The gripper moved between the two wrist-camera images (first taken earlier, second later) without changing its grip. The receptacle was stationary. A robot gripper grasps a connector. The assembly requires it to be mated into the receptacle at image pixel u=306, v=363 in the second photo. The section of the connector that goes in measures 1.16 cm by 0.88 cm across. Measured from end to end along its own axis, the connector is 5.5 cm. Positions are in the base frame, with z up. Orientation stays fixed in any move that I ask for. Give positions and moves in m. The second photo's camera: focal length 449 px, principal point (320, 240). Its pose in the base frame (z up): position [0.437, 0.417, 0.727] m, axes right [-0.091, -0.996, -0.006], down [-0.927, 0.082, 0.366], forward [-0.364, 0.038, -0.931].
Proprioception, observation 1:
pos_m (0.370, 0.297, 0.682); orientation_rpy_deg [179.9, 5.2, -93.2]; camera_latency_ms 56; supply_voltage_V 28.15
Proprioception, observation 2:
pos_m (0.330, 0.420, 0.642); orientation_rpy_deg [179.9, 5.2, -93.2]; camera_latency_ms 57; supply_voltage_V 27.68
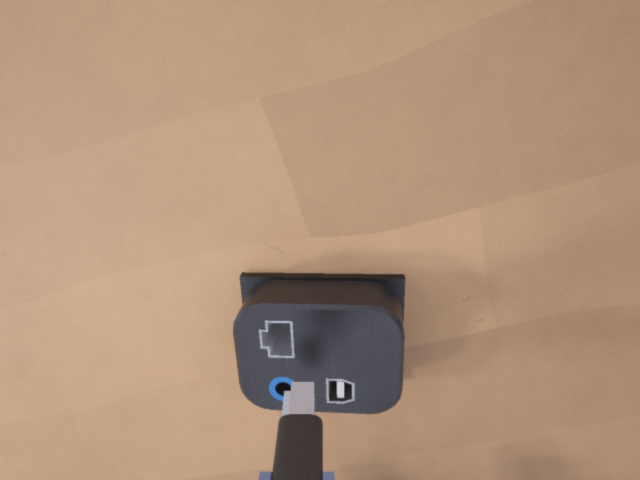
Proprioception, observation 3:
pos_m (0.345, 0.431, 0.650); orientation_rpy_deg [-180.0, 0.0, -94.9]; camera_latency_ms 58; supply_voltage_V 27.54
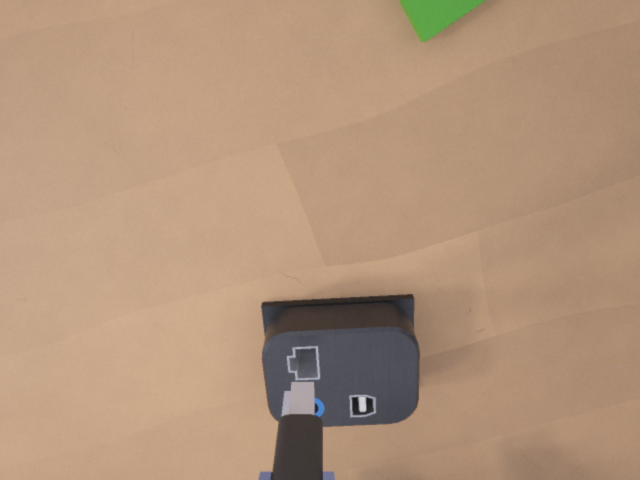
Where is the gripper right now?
(0.345, 0.431, 0.650)

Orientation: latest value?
[-180.0, 0.0, -94.9]

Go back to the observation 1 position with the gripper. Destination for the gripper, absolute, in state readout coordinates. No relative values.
(0.370, 0.297, 0.682)

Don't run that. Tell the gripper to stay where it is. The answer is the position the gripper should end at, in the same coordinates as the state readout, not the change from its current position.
(0.345, 0.431, 0.650)

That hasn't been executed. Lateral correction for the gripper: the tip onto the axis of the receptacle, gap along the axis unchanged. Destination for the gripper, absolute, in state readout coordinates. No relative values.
(0.343, 0.431, 0.650)
